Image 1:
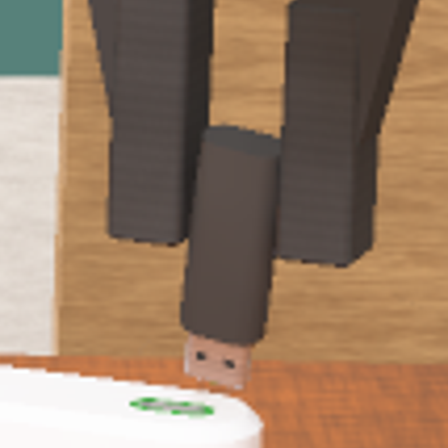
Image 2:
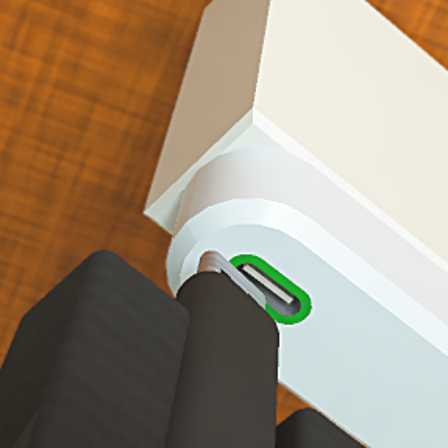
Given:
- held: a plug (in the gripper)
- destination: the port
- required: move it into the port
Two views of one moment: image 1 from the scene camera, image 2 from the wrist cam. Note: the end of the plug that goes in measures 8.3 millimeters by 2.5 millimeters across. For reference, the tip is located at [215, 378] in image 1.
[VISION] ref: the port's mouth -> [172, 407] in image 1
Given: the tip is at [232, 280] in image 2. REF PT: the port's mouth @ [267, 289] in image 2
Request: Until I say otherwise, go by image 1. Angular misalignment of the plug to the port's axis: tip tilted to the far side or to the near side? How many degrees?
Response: 14.1° to the far side
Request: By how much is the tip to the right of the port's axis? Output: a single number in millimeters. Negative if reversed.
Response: 5.1
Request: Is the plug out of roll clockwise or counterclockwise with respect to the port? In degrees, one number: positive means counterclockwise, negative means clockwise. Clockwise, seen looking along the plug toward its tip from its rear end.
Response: -1.6
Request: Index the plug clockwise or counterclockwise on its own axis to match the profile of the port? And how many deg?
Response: 1.6° counterclockwise
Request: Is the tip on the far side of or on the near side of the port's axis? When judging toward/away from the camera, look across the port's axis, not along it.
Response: Near side
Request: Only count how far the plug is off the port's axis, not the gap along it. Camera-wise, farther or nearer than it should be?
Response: Nearer
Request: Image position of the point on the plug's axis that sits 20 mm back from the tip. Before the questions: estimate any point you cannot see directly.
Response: [233, 237]
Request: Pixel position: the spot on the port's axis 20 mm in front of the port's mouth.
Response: [179, 252]
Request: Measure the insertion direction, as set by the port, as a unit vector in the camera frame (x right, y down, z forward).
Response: [-0.02, 0.94, 0.34]
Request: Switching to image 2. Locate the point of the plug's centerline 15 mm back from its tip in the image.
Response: [220, 367]
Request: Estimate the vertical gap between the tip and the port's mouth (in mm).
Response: 5.0
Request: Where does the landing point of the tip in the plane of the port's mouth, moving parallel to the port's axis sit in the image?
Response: [237, 246]
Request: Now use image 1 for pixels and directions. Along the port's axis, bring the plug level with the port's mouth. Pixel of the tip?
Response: [213, 417]
